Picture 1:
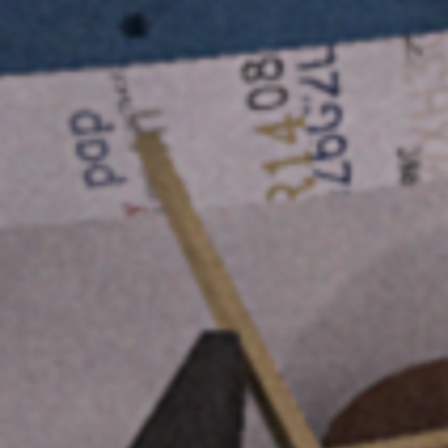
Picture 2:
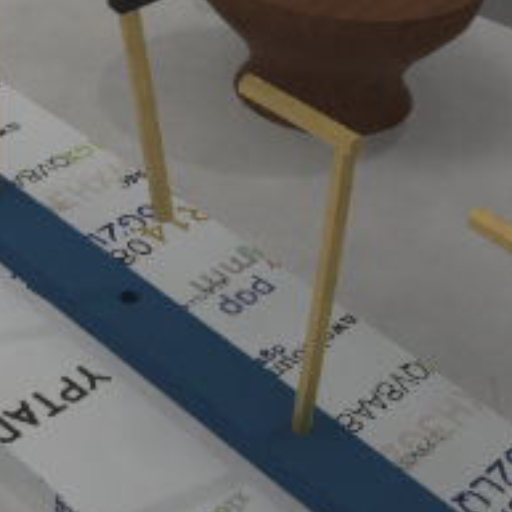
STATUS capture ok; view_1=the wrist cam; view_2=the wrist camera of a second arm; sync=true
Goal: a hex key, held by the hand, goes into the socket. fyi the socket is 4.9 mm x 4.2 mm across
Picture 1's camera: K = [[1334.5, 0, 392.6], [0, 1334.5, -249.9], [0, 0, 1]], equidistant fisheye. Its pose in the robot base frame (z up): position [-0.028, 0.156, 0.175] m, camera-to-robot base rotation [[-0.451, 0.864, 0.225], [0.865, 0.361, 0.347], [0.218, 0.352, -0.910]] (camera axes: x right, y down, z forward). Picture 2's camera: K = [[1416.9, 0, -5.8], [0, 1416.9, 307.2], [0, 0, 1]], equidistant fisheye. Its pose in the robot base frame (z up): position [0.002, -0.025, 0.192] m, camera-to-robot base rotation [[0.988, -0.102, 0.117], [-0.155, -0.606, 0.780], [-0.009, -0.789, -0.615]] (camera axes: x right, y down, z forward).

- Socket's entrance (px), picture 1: (134, 26)
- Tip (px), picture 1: (147, 140)
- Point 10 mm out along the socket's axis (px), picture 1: (138, 65)
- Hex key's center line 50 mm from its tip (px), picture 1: (255, 364)
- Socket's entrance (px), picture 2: (129, 297)
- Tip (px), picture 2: (164, 219)
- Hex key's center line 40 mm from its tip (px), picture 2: (134, 43)
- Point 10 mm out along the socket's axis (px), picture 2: (131, 258)
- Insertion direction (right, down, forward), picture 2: [0.01, 0.79, 0.61]
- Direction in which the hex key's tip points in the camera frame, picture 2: [0.20, 0.81, 0.54]
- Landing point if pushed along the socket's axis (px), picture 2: (159, 282)
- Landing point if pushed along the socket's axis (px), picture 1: (140, 74)
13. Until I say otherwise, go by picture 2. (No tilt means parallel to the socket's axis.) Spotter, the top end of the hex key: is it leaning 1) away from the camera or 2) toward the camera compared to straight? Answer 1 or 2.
1
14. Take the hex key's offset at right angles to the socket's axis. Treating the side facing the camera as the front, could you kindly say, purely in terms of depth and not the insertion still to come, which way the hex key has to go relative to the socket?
Toward the front
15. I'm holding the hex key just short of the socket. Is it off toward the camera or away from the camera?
It's off away from the camera.
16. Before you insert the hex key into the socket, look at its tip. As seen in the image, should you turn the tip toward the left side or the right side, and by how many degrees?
The left side, 12 degrees
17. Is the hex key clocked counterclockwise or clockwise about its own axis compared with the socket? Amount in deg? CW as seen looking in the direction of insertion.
Can't tell exactly from this view: probably between 32 degrees clockwise and 5 degrees counterclockwise. I'd look again from closer, or from another side.
